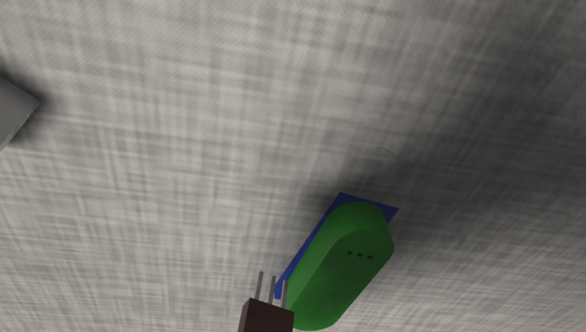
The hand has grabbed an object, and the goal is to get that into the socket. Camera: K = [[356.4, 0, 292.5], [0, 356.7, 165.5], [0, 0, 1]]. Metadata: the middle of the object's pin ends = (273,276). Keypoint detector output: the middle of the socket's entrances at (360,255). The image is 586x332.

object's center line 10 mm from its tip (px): (267,314)
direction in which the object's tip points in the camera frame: [0.09, -0.66, 0.74]
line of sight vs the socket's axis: 53°
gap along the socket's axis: 13.8 mm
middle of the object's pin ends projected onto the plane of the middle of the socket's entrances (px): (272,235)

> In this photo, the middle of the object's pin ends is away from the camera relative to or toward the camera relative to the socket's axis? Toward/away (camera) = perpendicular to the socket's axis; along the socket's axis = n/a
toward

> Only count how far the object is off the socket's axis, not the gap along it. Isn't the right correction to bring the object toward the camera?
No

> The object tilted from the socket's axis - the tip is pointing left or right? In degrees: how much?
right, 9°

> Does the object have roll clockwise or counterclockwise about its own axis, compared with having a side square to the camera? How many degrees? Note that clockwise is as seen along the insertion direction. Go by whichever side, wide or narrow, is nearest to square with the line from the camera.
clockwise, 20°

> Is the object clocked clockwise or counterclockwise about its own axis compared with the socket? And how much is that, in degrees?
clockwise, 5°
